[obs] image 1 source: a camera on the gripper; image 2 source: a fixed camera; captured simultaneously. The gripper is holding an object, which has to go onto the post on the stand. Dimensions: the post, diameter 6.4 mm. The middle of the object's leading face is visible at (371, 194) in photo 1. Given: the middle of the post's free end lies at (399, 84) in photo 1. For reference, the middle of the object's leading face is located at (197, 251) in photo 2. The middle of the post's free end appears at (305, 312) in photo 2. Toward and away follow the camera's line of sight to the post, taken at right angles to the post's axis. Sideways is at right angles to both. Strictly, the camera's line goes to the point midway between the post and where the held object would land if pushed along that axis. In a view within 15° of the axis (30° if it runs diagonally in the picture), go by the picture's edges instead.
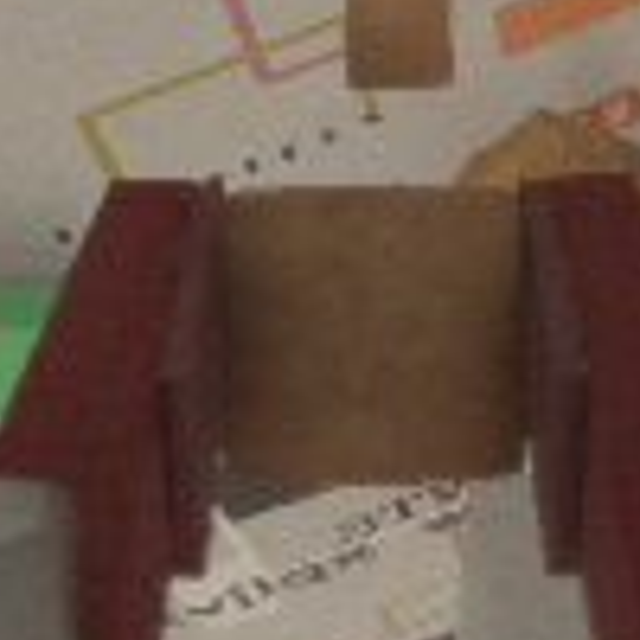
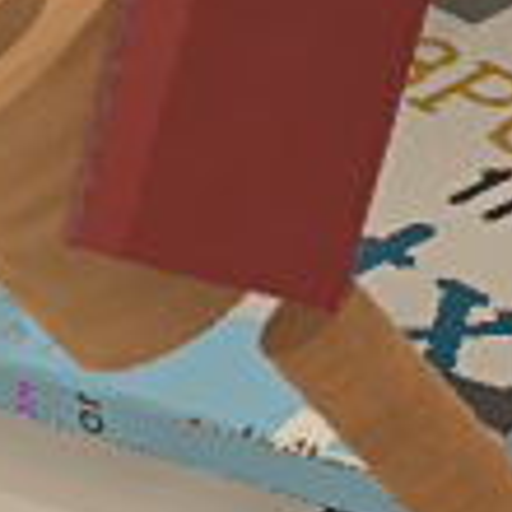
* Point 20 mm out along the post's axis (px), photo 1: (403, 424)
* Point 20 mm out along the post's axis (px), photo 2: (68, 48)
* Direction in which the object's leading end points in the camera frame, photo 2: [0.61, 0.61, 0.50]
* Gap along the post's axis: 6 mm
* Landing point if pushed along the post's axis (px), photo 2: (270, 331)
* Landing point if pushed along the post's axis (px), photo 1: (370, 88)
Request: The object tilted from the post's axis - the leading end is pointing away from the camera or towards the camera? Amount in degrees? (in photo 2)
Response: 0°
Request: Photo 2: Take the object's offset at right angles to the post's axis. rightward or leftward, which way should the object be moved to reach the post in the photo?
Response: rightward
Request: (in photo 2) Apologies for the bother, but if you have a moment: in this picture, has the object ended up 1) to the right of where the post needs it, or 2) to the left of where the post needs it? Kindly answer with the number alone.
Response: 2
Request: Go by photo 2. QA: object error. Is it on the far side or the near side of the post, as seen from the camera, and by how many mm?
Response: Far side, 1 mm
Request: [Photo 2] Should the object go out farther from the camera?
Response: No
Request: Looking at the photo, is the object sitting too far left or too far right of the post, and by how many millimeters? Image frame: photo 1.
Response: Too far left, 2 mm
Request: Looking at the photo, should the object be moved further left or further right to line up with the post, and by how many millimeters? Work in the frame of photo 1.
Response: Further right, 2 mm
